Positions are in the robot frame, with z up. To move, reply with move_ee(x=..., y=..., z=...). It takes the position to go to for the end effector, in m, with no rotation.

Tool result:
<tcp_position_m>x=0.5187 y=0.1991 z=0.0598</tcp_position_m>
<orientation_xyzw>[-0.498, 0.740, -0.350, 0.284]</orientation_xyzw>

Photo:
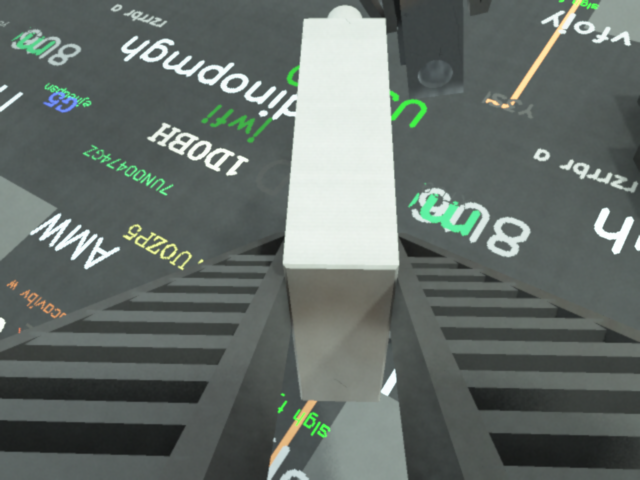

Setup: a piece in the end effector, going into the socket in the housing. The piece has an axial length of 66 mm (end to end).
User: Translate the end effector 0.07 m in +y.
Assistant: move_ee(x=0.5187, y=0.2691, z=0.0598)
